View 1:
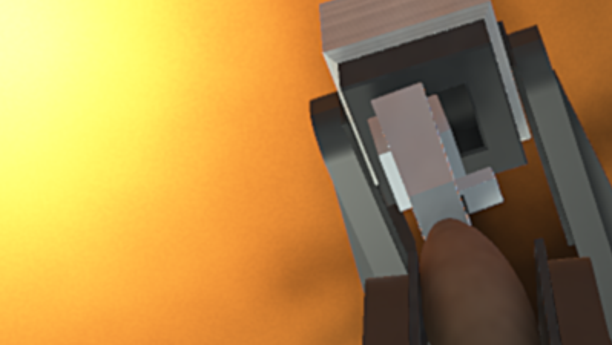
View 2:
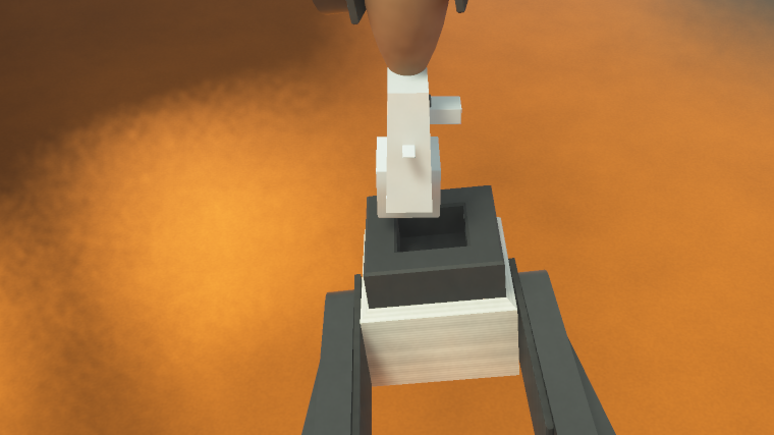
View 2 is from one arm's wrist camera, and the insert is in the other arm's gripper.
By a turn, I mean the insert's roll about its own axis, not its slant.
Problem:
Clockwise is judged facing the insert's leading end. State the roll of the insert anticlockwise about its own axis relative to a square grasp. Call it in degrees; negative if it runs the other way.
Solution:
-11
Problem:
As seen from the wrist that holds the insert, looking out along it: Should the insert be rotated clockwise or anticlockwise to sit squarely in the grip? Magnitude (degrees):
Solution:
Clockwise, 11°
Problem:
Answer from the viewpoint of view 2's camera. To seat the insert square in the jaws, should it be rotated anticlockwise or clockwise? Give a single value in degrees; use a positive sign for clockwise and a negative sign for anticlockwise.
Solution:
11
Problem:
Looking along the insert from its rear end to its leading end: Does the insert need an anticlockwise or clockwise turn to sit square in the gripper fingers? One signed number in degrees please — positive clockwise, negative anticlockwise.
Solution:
11
